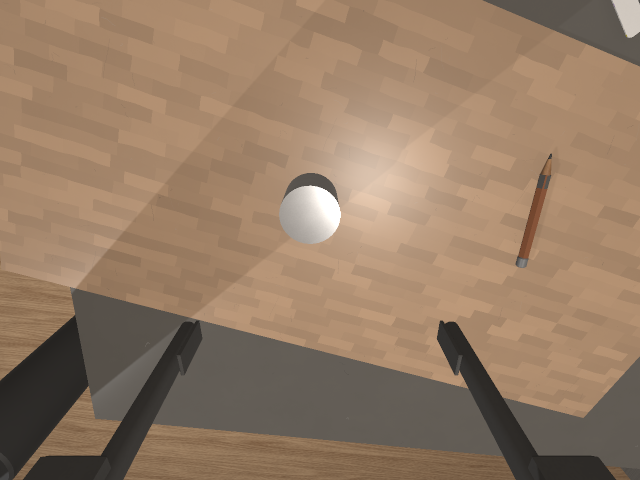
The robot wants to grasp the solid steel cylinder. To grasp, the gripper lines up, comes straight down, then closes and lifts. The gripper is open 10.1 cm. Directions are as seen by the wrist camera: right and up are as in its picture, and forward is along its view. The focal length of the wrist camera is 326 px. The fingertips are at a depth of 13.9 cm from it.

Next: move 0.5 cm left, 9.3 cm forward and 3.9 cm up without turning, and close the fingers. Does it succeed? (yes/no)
no
